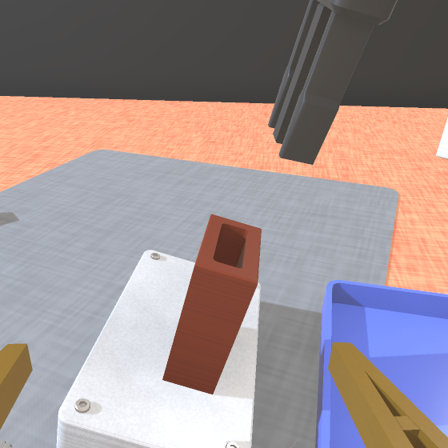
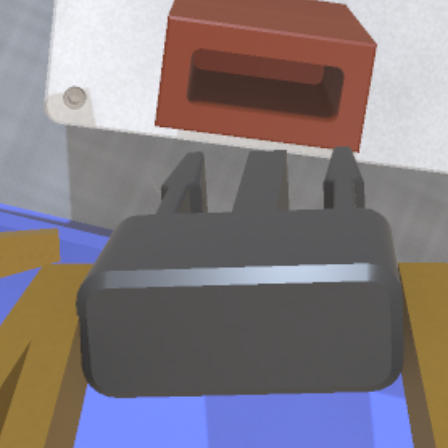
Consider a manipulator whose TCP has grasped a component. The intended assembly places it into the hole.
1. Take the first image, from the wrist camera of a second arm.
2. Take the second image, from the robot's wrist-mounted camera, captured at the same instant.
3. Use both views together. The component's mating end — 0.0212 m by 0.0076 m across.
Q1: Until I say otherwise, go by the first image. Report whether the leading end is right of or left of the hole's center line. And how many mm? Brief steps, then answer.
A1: Leading end at x=289, y=143, hole at x=232, y=244
Gap along the axis ≈ 29.3 mm
Pushed straight in, it lands at x=250, y=248
Its miss has a component of 18.5 px right
Scale that way ≈ 3.7 px/mm
Offset = 18.5 / 3.7 = 5.0 mm
Answer: right, 5.0 mm
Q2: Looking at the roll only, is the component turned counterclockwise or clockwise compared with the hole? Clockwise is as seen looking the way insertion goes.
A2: counterclockwise
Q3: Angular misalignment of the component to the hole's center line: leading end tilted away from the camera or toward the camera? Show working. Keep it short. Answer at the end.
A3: If it were straight, the component would be seen about 76° from end-on
It's seen about 71° from end-on
Its rear end leans 76 - 71 = 5° toward the camera, so its leading end points away from the camera
Answer: away
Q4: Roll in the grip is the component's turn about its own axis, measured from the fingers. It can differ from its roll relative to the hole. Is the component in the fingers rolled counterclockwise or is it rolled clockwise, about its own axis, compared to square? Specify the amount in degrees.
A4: counterclockwise, 3°
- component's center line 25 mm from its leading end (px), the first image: x=336, y=17
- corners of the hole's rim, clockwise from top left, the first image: x=222, y=222, x=248, y=230, x=243, y=269, x=212, y=260
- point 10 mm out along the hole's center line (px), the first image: x=243, y=211
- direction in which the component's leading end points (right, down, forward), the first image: [-0.22, 0.73, 0.65]
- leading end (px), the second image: x=269, y=181
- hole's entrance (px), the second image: x=265, y=86
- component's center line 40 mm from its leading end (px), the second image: x=241, y=324
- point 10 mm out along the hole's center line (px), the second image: x=267, y=101
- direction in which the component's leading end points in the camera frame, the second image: [0.04, -0.22, 0.98]
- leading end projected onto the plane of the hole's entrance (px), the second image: x=262, y=120
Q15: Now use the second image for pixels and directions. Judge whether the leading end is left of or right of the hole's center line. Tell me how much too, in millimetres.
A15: left, 0.4 mm
